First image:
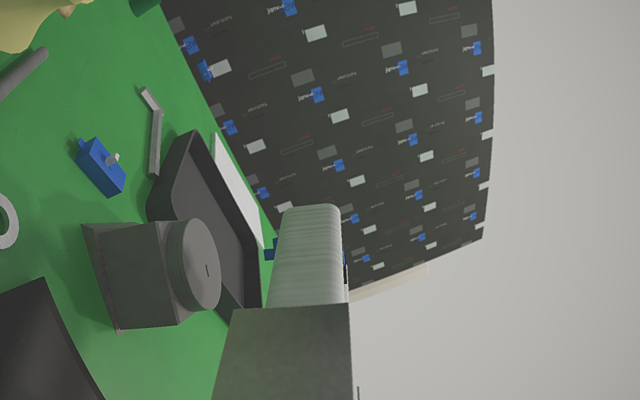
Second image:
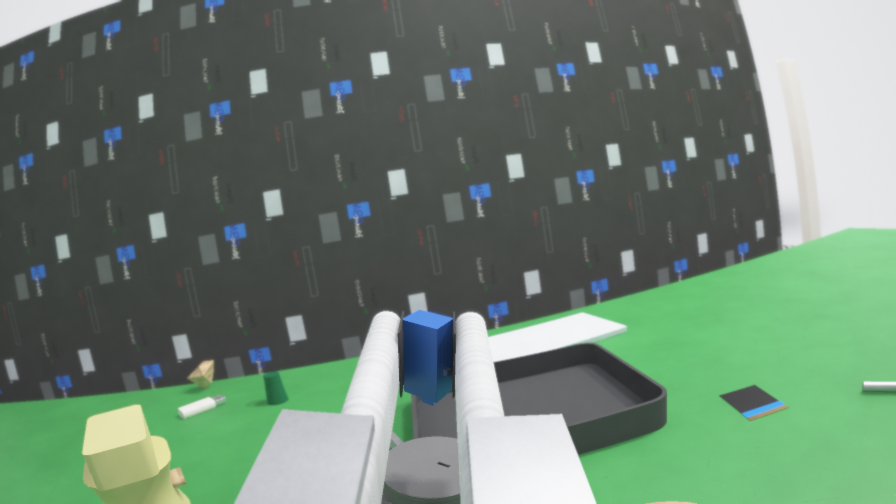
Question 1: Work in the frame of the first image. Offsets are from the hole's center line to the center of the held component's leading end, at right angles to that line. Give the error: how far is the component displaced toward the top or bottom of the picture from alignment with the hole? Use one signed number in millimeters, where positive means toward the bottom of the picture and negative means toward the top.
-2.4 mm
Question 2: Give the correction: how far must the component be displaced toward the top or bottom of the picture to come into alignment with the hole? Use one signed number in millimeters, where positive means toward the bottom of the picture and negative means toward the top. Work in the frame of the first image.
+2.4 mm
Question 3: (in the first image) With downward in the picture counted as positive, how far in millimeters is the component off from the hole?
-2.4 mm
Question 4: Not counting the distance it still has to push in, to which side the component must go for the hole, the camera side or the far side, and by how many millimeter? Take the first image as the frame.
To the far side, 4.0 mm.
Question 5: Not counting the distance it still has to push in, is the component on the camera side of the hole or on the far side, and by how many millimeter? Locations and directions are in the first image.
On the camera side, 4.0 mm.
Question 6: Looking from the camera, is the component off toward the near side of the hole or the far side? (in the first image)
Near side
